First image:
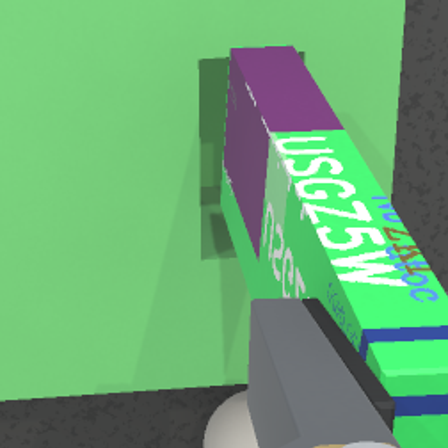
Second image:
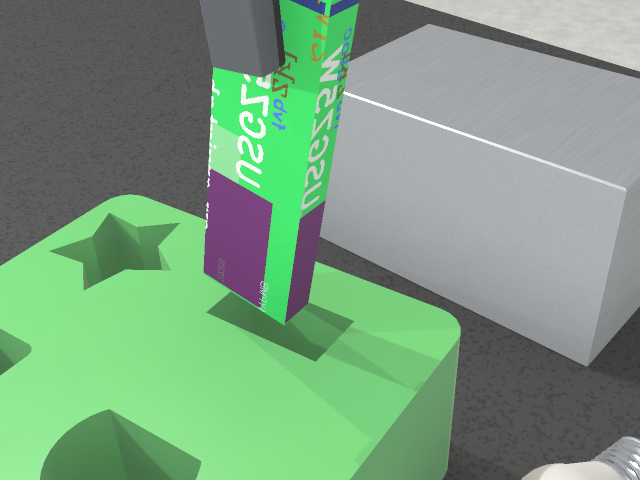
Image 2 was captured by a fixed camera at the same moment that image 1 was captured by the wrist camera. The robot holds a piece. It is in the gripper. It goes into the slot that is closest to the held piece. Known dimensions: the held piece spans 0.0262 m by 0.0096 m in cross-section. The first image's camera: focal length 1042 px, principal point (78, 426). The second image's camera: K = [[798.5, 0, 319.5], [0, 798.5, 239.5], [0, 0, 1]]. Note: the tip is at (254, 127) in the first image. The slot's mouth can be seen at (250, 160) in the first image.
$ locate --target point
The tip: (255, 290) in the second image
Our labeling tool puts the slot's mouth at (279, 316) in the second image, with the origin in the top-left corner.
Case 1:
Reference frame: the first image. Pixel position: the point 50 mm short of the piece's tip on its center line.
(324, 285)
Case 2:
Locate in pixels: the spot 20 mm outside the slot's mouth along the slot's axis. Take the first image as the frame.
(272, 191)
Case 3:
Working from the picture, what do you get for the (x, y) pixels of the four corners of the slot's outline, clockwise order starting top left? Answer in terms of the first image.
(198, 59), (305, 51), (298, 253), (201, 260)
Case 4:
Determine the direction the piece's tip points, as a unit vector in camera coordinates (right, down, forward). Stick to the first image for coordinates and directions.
[-0.04, -0.62, 0.79]
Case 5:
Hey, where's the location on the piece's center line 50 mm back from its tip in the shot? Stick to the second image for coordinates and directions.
(272, 121)
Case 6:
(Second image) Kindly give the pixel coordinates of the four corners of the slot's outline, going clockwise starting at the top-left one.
(205, 312), (247, 277), (354, 321), (315, 361)
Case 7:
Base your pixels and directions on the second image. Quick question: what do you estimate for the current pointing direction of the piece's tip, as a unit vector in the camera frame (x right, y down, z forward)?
[-0.13, 0.75, 0.64]
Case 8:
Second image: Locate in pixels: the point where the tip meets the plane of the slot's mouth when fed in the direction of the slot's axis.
(256, 308)
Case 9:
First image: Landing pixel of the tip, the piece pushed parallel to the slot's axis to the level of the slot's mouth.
(248, 119)
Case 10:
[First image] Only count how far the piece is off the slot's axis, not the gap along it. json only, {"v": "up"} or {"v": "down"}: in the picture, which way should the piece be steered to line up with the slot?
{"v": "down"}
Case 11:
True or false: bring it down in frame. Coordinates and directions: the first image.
True
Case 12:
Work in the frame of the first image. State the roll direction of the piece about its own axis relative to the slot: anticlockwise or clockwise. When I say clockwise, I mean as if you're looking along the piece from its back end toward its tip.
Clockwise
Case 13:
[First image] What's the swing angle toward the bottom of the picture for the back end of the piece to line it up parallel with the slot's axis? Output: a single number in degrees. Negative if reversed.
-10
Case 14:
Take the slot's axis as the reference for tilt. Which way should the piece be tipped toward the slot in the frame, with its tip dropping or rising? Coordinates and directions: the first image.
dropping
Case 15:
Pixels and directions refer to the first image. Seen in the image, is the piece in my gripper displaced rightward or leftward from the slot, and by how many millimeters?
Leftward, 1 mm
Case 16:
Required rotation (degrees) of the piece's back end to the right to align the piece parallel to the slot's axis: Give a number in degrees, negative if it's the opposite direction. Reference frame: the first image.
-1
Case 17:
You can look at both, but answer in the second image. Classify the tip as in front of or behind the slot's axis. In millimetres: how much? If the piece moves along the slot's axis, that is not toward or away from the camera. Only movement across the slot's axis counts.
Behind, 4 mm
